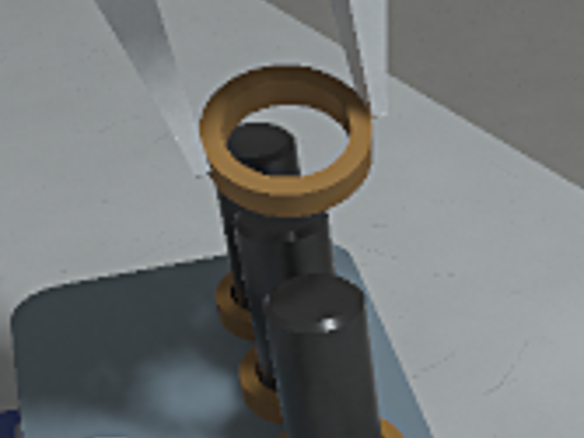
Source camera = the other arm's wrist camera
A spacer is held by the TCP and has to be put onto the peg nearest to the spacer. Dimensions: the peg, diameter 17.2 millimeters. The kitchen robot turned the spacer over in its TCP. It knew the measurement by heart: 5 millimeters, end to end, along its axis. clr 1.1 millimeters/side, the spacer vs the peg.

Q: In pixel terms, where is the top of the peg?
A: [313, 297]
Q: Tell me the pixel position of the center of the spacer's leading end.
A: [289, 152]
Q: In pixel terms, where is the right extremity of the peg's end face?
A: [357, 292]
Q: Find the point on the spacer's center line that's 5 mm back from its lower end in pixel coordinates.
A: [286, 129]
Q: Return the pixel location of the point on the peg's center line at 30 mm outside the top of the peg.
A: [288, 131]
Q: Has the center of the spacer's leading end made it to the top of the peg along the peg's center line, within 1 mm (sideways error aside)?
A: no
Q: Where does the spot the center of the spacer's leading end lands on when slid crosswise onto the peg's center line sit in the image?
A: [292, 156]
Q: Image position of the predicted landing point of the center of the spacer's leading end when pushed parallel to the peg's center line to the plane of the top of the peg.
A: [310, 293]
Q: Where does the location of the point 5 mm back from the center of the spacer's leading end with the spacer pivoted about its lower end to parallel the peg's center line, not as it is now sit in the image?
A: [284, 122]
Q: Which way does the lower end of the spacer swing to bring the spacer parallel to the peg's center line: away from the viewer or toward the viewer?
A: toward
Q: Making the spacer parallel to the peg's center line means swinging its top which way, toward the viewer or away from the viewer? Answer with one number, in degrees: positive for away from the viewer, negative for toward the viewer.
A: 20
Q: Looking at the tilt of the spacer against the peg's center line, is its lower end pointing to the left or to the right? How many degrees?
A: 2° left
